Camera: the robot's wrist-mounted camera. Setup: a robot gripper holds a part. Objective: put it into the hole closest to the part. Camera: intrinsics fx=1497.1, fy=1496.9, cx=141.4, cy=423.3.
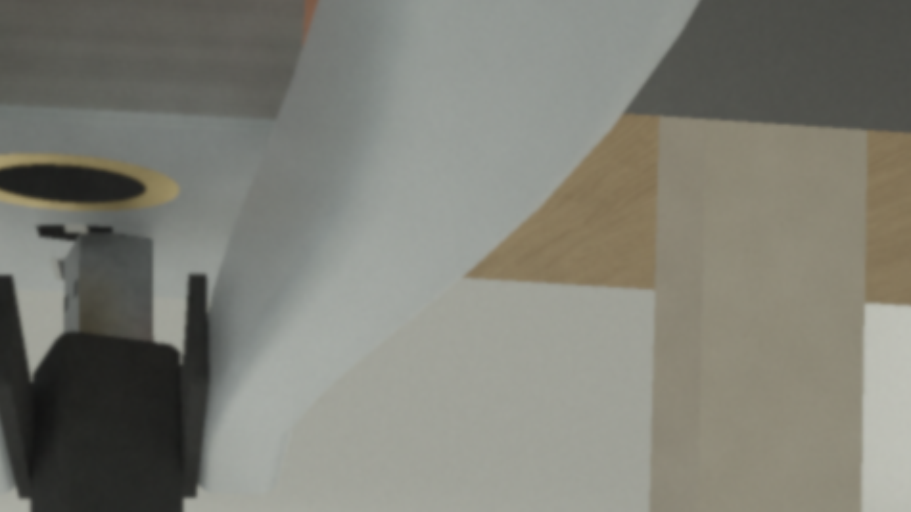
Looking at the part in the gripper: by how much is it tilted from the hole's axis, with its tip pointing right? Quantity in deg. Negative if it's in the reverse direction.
-3
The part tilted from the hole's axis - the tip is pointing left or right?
left
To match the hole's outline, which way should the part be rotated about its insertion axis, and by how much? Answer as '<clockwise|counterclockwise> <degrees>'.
counterclockwise 18
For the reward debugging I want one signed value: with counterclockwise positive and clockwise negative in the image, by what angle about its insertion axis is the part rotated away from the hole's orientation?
-18°
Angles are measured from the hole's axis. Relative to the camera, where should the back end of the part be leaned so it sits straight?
Away from the camera
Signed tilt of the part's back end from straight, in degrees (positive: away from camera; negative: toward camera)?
-16°
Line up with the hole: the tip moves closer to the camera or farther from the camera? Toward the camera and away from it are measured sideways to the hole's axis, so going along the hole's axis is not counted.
closer
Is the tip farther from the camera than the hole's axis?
yes
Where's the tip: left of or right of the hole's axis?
right
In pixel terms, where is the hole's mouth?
x=75, y=233
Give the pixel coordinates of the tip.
x=106, y=249
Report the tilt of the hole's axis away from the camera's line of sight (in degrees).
78
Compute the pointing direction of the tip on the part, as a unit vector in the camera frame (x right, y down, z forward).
[0.00, -0.93, 0.36]
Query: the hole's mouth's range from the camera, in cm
15.2 cm
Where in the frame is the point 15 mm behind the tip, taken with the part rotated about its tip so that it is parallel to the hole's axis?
x=97, y=396
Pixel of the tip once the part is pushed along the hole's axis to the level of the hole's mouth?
x=107, y=238
